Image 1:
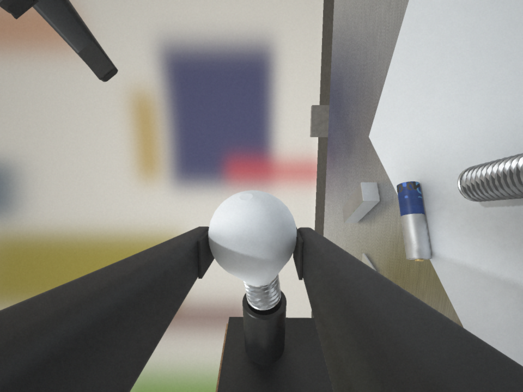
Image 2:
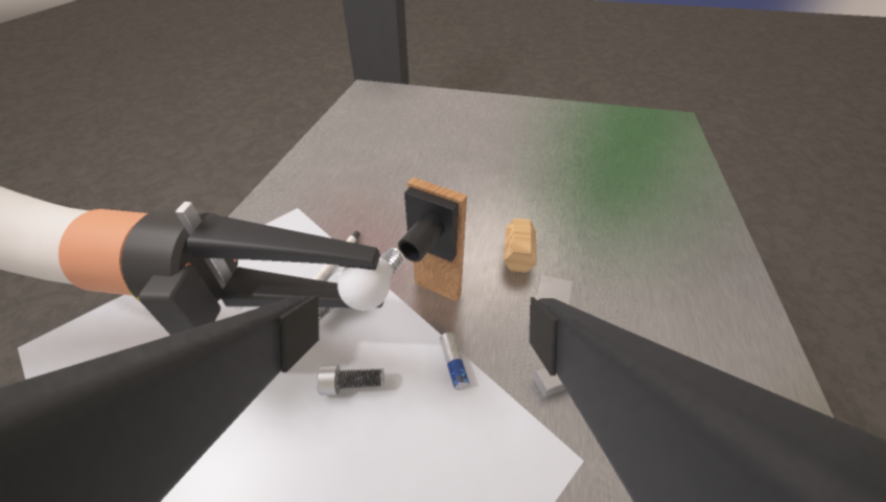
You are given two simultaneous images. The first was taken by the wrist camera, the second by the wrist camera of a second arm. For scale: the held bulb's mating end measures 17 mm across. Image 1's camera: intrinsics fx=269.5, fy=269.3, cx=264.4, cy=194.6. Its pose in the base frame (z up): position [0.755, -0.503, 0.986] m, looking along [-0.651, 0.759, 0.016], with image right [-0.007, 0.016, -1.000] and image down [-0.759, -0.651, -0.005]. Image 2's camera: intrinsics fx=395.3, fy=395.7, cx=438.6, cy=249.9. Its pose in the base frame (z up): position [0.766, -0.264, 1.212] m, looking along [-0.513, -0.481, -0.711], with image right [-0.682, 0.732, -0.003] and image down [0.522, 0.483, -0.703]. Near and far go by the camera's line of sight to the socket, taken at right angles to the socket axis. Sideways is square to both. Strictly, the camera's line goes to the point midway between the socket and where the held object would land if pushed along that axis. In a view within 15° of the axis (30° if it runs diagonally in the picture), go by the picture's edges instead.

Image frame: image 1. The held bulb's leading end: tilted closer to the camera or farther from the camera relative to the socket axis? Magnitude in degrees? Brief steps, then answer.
If it were straight, the held bulb would be seen about 42° from end-on
It's seen about 40° from end-on
Its back end leans 42 - 40 = 2° closer to the camera, so its leading end points farther from the camera
Answer: Farther, 2°

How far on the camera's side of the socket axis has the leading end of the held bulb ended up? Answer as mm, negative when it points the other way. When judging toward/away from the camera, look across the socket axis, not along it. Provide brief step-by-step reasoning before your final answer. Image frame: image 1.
Image 1: leading end at [264, 296], socket at [264, 300]
Image 2: leading end at [396, 256], socket at [409, 251]
Let g be the gap along the axis, d the offset away from image 1's camera, and s the offset to the right in image 1
s ≈ -0.1 mm
In image 1 it looks 1.9 mm out along the axis: 0.66 g + 0.75 d = 1.9
In image 2 it looks 9.7 mm out along the axis: 0.82 g - 0.3 d + 0.49 s = 9.7
Solving: g = 9.7 mm, d = -6.0 mm
Answer: 6.0

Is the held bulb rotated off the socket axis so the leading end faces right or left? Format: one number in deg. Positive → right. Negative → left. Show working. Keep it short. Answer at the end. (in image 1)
Leading end at [264, 296]
50 mm back along its center line: [248, 211]
If it were straight, that would be at [263, 207]
The difference has a component of 15.0 px left
At about 2.49 px/mm, that's 15.0 / 2.49 = 6.0 mm
Its back end leans asin(6.0 / 50) = 7° that way, so its leading end points right
Answer: 7

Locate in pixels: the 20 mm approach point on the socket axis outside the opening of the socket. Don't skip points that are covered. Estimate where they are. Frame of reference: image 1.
[264, 271]

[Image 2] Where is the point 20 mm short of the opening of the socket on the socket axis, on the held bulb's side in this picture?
[395, 267]

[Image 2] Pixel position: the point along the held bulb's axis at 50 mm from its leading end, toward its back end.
[353, 294]

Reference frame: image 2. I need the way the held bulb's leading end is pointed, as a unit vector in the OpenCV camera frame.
[0.53, -0.52, 0.68]

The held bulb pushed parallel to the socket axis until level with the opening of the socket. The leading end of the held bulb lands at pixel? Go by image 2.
[403, 248]

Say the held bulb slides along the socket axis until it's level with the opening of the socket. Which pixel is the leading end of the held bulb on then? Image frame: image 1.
[264, 310]
